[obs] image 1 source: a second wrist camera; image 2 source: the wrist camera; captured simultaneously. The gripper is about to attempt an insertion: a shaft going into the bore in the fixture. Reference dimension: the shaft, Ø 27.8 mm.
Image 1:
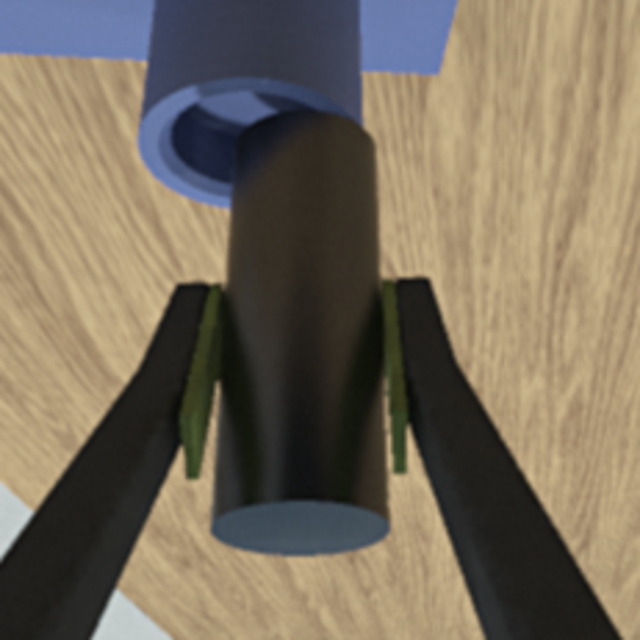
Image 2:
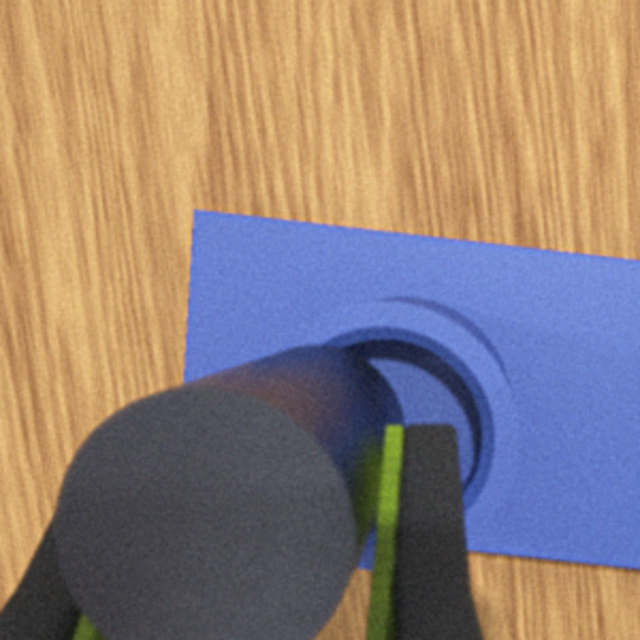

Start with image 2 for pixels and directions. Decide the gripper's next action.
Move the shaft 10.3 mm right. Then slide it straight in.
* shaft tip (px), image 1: [305, 153]
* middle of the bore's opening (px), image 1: [251, 149]
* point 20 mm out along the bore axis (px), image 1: [247, 239]
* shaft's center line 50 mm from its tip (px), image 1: [302, 399]
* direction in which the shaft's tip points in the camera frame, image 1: [-0.02, -0.80, 0.60]
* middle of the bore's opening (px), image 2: [383, 439]
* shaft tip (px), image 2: [318, 432]
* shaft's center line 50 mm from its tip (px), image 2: [252, 492]
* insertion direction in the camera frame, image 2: [0.00, -0.18, 0.98]
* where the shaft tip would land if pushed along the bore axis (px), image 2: [318, 432]
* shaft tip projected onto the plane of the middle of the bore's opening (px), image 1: [305, 152]
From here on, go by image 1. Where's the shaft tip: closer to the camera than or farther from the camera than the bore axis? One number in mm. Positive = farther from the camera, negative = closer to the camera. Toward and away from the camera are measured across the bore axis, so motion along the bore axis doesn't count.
0.3
